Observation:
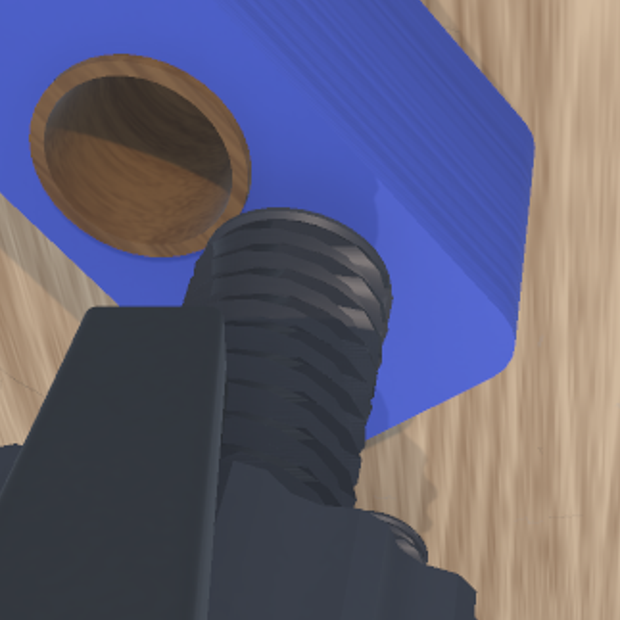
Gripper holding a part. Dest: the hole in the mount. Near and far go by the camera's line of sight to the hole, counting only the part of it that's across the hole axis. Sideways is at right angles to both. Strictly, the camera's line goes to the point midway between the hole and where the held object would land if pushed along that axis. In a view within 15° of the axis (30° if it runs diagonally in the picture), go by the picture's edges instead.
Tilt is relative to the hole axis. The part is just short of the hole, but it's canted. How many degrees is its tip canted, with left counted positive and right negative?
+4.4°

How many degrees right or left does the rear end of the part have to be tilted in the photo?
4.4° left.

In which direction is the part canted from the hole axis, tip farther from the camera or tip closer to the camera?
Closer

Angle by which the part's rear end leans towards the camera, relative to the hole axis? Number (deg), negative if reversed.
-6.1

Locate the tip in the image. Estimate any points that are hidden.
(296, 276)

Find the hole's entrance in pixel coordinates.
(136, 164)

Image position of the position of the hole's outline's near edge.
(169, 88)

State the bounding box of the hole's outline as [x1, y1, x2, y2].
[43, 75, 231, 244]

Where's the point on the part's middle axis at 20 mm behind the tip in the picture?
(251, 437)

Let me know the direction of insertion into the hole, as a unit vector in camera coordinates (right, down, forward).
[0.22, -0.52, 0.83]

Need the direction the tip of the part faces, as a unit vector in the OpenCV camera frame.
[0.19, -0.63, 0.76]

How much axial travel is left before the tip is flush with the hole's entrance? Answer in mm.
4.9 mm

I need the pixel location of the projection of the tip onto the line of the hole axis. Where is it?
(120, 189)

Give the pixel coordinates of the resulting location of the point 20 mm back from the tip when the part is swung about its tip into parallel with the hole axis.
(244, 416)

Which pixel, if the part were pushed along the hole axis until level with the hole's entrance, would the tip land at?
(307, 247)

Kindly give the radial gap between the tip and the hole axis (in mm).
19.6
